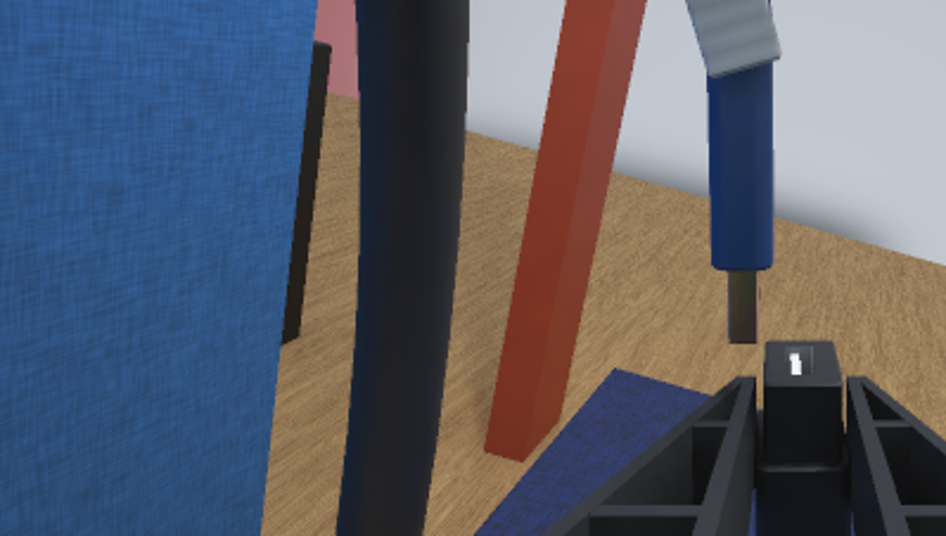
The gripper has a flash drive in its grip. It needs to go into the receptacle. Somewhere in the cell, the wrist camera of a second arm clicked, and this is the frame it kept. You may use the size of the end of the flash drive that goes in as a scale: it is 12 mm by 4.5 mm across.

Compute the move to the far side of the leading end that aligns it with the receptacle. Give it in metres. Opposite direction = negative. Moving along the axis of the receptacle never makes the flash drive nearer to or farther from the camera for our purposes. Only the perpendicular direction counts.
0.0003
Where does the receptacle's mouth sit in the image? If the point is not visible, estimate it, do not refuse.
[801, 360]
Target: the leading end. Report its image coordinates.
[744, 331]
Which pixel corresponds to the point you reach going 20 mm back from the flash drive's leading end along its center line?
[743, 206]
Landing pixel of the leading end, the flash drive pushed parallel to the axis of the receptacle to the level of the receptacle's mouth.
[745, 361]
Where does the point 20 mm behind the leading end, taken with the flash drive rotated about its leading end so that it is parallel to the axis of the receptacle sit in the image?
[743, 206]
